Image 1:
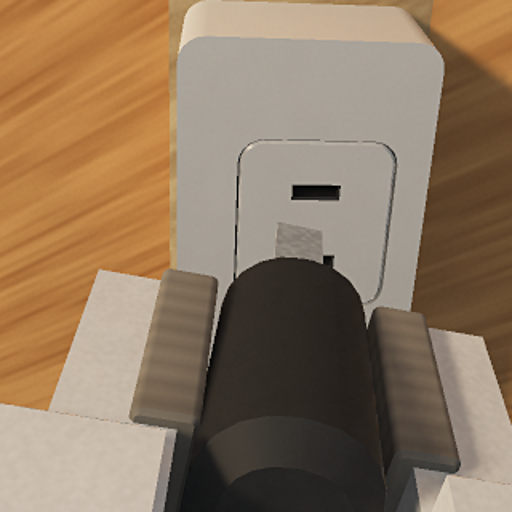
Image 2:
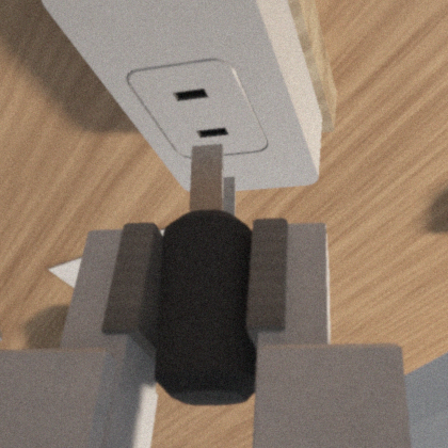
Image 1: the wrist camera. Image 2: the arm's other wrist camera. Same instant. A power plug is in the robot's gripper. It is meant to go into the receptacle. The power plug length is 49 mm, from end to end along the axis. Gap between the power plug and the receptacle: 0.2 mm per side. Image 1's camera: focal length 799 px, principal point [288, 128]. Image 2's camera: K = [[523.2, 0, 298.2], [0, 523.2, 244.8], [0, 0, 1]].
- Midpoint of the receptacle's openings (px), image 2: [201, 114]
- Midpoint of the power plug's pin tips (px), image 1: [289, 269]
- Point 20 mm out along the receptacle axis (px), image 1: [327, 304]
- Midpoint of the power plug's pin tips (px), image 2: [215, 162]
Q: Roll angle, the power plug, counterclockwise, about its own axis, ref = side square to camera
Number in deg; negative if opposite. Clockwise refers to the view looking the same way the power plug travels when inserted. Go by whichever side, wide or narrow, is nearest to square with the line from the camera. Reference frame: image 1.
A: -9.7
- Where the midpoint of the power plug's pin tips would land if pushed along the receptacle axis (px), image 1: [283, 221]
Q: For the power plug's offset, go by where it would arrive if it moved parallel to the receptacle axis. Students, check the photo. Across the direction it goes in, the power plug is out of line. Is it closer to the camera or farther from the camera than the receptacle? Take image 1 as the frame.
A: Closer
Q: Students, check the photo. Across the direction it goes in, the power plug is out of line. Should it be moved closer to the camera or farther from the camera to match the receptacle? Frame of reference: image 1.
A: Farther
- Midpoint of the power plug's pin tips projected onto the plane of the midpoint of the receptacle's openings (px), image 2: [223, 115]
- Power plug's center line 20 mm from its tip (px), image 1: [285, 351]
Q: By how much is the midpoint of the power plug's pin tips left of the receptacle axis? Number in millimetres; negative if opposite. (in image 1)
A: 4.5
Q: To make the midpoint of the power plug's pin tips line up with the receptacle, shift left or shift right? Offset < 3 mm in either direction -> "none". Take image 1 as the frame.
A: Right
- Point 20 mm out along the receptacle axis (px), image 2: [187, 187]
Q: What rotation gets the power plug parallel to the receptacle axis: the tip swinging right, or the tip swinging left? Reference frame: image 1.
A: Left
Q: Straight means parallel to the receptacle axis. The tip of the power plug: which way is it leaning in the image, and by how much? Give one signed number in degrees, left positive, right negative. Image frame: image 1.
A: -4.6°
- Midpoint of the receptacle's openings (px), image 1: [313, 228]
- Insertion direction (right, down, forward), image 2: [0.07, -0.88, 0.46]
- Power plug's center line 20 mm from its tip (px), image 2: [213, 247]
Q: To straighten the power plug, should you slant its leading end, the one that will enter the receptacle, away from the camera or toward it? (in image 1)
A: toward
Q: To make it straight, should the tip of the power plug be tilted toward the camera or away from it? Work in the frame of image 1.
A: The tip should be tilted 5.9° toward the camera.
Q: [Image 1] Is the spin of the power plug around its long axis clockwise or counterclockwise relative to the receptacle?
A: Clockwise
